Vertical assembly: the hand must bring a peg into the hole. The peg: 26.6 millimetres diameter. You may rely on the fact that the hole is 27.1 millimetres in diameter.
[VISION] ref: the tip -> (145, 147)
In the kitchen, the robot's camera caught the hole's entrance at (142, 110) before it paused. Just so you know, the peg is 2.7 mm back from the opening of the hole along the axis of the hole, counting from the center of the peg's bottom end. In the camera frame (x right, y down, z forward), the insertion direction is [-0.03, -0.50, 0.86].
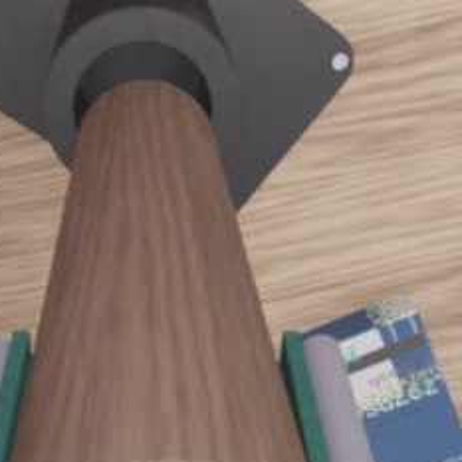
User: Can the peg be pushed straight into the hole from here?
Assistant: Not yet. Swing the peg's back end 3° away from the camera, pivoting on its tip. Shift the peg 7 mm toward the camera. Then guide it straight in.
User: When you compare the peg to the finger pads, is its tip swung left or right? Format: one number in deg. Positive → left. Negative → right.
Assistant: 1
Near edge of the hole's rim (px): (138, 40)
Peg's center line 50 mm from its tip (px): (150, 264)
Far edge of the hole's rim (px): (146, 174)
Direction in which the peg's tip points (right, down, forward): [-0.02, -0.46, 0.89]
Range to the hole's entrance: 15.6 cm
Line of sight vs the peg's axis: 19°
